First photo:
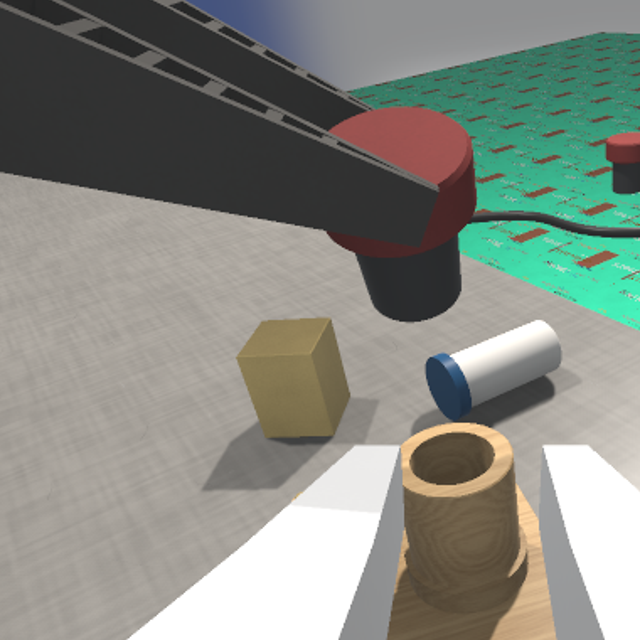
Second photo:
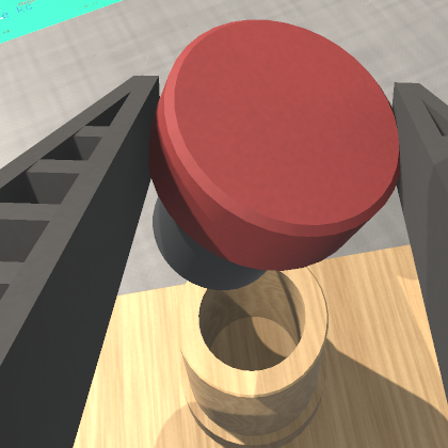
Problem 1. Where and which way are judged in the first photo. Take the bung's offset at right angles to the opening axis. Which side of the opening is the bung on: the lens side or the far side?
the far side
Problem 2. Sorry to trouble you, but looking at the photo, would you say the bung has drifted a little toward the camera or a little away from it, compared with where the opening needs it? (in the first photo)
away
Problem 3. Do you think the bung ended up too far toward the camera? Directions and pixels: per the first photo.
No
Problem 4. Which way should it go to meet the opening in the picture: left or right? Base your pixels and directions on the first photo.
Right
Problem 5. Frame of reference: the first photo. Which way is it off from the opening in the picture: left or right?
Left
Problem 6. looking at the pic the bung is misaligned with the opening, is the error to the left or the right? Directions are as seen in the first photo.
to the left
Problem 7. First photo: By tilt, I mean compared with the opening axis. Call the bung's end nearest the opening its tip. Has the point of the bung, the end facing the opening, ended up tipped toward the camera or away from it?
Away from it
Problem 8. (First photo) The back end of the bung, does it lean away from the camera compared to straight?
No
